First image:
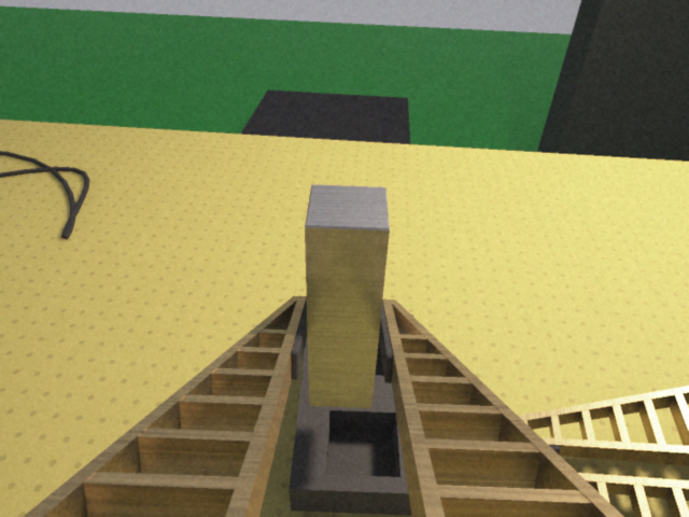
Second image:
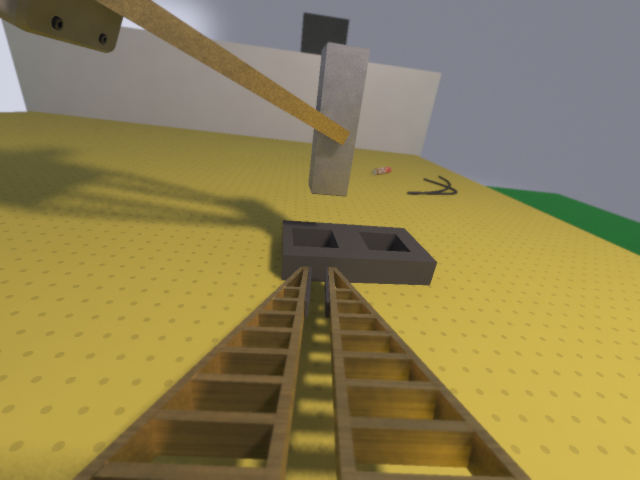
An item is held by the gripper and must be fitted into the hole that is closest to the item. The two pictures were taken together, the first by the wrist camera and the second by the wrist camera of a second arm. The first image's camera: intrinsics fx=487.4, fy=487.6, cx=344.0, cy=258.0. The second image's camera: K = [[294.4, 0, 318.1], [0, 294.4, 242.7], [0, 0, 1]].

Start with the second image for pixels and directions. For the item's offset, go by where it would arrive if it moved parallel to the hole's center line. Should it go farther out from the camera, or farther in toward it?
Farther in toward the camera, 9.9 mm.

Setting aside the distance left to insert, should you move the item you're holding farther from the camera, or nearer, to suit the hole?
Nearer

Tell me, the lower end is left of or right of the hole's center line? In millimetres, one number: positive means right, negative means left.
3.9

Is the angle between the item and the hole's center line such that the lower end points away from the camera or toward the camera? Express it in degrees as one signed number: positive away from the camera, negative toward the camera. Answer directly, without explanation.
0

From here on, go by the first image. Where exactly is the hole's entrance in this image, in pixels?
(363, 441)

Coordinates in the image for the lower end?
(341, 382)

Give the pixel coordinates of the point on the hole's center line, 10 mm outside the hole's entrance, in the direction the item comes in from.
(364, 426)

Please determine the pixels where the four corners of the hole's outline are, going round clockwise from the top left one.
(329, 410), (396, 412), (400, 477), (326, 474)

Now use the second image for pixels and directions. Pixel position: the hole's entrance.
(314, 237)

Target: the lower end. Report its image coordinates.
(326, 190)

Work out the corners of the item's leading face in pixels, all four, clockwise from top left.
(308, 184), (339, 187), (345, 196), (311, 193)

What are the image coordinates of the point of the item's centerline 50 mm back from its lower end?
(338, 99)

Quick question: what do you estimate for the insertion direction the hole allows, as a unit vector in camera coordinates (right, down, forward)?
[-0.12, 0.90, 0.42]

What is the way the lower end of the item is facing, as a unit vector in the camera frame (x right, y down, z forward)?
[-0.12, 0.90, 0.42]

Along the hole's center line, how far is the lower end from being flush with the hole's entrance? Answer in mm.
27.7 mm

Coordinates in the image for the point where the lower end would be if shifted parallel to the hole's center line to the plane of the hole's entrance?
(321, 232)

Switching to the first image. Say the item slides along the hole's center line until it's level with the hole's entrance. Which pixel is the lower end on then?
(339, 427)
